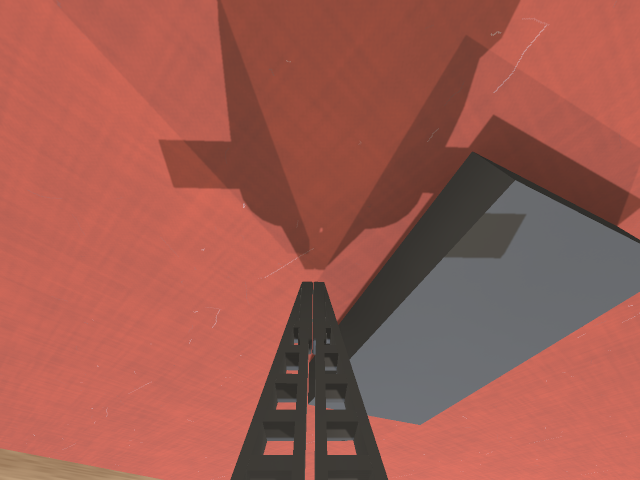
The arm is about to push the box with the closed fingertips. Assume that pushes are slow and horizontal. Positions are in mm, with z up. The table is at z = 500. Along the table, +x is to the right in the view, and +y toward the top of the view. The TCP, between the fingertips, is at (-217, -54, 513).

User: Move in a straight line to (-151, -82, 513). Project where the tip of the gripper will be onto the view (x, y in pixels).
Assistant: (433, 324)

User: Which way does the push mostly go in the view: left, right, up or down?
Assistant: right

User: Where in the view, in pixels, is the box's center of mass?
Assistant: (438, 329)

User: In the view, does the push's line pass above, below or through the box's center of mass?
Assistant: Through it

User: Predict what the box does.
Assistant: It slides along with almost no turn.
